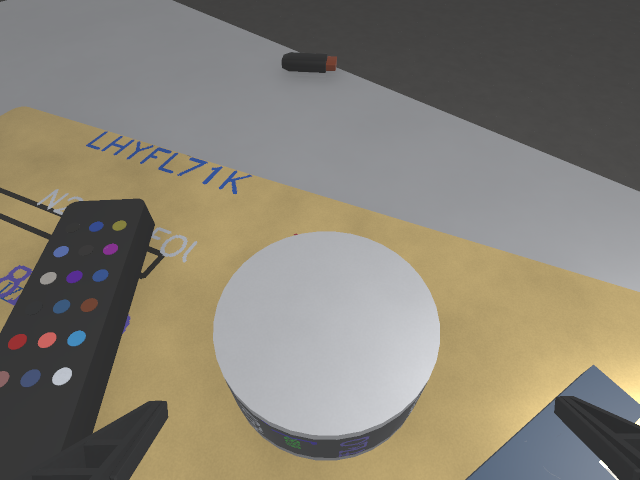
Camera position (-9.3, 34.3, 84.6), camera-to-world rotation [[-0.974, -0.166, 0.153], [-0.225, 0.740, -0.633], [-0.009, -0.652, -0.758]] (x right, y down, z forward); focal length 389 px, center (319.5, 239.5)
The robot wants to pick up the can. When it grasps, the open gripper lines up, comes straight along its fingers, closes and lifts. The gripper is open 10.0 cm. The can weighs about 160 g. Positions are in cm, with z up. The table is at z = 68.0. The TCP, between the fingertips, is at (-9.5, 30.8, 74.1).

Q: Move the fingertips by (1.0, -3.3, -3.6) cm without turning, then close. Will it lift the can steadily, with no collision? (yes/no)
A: yes

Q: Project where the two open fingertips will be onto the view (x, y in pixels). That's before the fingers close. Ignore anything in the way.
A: (212, 345) and (471, 342)

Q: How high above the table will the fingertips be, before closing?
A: 2.5 cm

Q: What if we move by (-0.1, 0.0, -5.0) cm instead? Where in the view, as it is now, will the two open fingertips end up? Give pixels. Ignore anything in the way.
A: (213, 454) and (494, 451)

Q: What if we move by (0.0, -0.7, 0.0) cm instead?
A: (180, 382) and (550, 377)

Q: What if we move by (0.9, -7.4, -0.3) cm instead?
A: (239, 213) and (497, 210)

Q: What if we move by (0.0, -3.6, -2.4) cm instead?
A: (234, 330) and (509, 326)

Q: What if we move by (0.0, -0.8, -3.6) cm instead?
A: (211, 417) and (503, 413)

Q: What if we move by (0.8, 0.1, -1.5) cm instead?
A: (156, 423) and (503, 419)

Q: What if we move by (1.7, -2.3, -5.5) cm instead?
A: (198, 385) and (442, 382)
